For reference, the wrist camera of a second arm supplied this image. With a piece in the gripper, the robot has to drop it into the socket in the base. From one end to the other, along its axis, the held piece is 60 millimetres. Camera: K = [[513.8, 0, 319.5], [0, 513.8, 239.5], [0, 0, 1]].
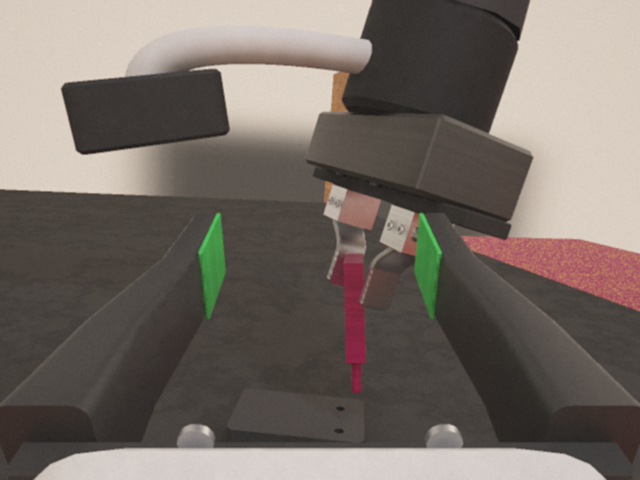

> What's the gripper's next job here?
Tilt the piece's upper end 6.2 degrees to the right and 3.4 degrees toward the viewer, pivoting on its leading end. Shift the piece 7 mm to the left and 2 mm toward the viewer. Then guide it straight in.

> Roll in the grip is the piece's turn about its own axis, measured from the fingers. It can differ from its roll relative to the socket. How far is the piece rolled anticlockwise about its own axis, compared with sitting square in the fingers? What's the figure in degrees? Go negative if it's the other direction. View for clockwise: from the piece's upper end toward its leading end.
-27.3
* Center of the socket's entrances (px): (339, 419)
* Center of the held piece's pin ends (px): (356, 383)
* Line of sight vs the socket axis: 61.1 degrees
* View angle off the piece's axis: 68.4 degrees
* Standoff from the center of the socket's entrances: 18 mm
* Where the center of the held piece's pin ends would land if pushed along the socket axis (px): (353, 419)
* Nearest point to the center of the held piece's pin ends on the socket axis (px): (342, 383)
